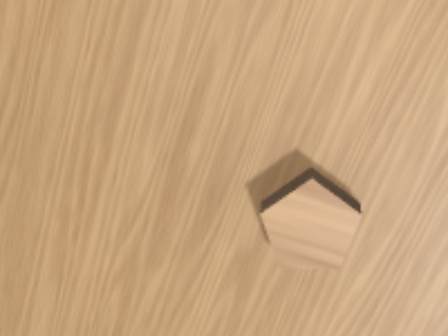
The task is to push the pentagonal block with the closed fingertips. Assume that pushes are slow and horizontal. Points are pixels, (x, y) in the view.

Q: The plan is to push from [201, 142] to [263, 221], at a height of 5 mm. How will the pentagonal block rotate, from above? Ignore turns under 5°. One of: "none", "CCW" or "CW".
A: CCW
